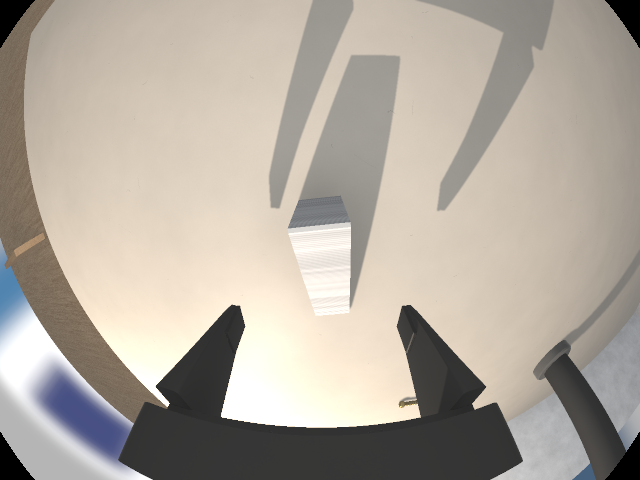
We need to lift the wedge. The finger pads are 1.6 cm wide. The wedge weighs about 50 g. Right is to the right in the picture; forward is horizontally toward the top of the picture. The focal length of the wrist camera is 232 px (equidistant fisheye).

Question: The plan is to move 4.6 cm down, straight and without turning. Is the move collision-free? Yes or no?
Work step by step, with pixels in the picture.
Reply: Path of the gripper's tip: (321, 319) to (321, 275)
Height above the table: 3.8 cm to -0.8 cm
After 3.9 cm, a finger hits the table at (388, 270).
Answer: No
